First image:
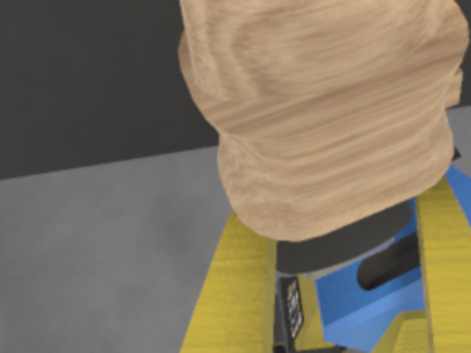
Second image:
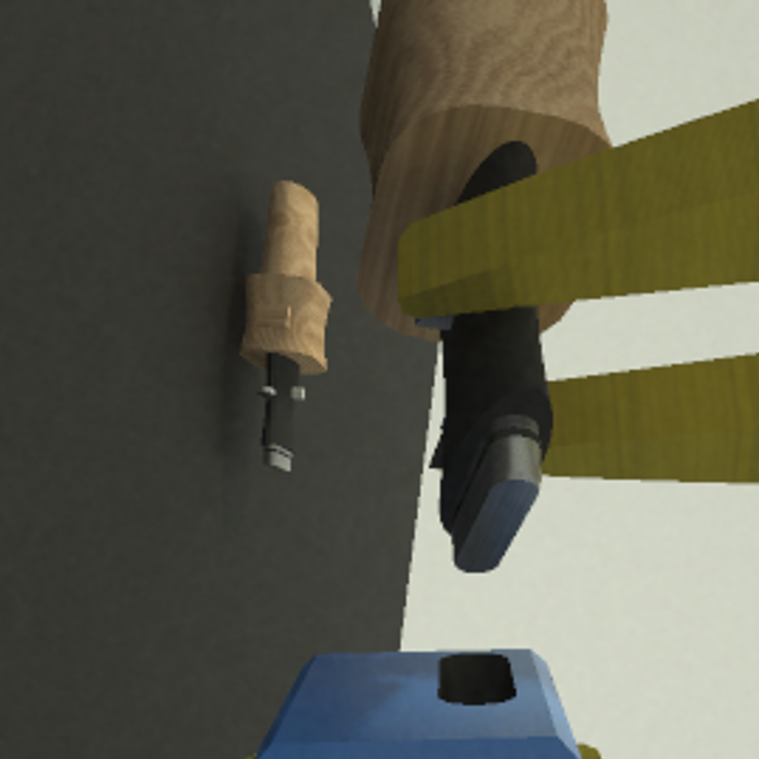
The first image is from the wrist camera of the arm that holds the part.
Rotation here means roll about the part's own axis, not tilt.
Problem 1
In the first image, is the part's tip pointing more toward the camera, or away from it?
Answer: away
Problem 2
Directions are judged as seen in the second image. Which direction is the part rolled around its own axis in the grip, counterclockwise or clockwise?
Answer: clockwise
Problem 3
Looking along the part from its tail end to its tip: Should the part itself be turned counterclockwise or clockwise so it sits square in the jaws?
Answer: clockwise
